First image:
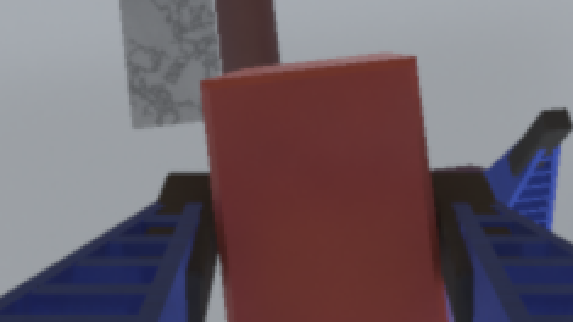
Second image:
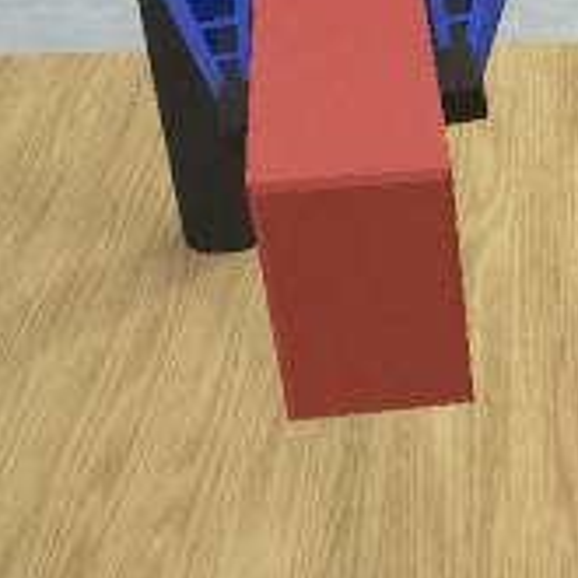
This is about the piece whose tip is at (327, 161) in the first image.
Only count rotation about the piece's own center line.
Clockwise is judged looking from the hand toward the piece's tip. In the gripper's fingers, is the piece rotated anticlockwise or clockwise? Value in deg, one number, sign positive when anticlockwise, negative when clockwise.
7
